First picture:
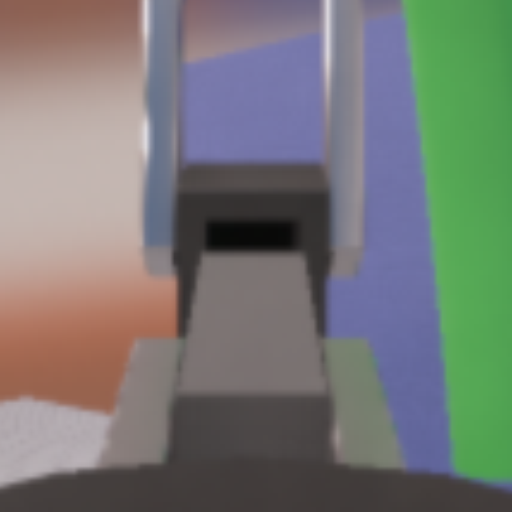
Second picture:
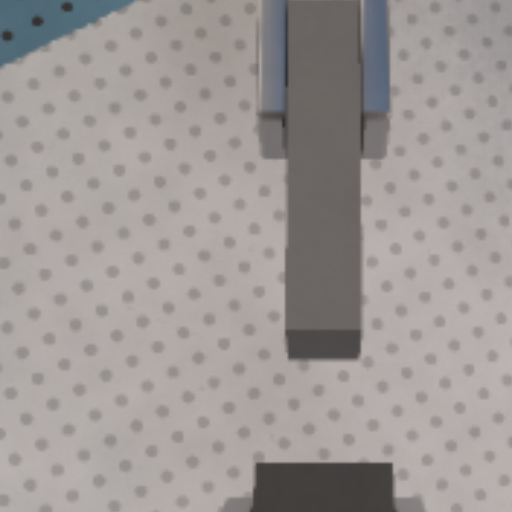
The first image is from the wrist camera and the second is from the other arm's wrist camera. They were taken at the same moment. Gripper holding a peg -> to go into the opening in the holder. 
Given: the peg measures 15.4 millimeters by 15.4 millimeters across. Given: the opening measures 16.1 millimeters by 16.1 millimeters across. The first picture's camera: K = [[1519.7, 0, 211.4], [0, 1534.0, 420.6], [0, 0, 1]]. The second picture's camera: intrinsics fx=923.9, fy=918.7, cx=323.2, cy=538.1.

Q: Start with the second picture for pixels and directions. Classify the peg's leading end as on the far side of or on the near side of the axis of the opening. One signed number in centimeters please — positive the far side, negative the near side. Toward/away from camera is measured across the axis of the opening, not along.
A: 0.00
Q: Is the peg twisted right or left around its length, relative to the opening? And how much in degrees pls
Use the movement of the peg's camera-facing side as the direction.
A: 0°
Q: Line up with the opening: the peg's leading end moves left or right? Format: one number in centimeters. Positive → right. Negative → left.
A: 0.00
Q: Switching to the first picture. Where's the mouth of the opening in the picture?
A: (252,266)
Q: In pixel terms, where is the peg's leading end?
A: (252,303)
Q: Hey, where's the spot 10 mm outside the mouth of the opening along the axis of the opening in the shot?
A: (252,278)
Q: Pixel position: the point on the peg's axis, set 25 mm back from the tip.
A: (252,343)
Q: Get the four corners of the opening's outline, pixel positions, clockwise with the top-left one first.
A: (205,218), (300,219), (299,313), (205,313)
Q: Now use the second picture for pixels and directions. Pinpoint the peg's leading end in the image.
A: (323,345)
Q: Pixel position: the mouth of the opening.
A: (323,480)
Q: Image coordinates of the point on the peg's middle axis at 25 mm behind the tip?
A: (323,235)
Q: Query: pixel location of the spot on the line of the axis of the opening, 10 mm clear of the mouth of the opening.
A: (323,432)
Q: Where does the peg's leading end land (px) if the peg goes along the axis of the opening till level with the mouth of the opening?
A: (323,480)
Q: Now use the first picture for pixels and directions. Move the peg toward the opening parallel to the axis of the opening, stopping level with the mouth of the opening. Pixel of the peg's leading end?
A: (252,266)
